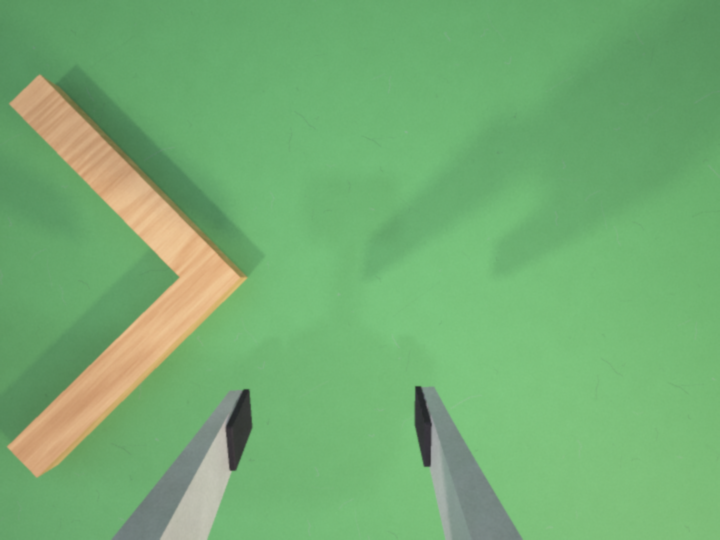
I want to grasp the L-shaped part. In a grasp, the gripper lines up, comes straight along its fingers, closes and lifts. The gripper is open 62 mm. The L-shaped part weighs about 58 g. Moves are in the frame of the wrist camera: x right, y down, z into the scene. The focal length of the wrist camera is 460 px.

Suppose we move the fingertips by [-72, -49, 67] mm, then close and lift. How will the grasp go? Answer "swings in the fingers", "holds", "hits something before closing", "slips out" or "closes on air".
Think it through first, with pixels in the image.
Open fingertips: [144, 276] and [262, 274]
Their height above the table: 12 mm
Way in: clear.
The fingers overlap it by 7 mm from their tips.
Width at the pads: 39 mm
Once gripped, the pads press on it about 20° from head-on.
Weight: about 58 g
Center of mass: [125, 274]
The pads can hold that.
Answer: holds

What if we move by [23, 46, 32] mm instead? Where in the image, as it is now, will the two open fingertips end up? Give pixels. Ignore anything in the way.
[319, 490] and [457, 487]

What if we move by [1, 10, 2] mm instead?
[255, 432] and [417, 429]

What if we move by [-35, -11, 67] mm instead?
[214, 349] and [332, 347]
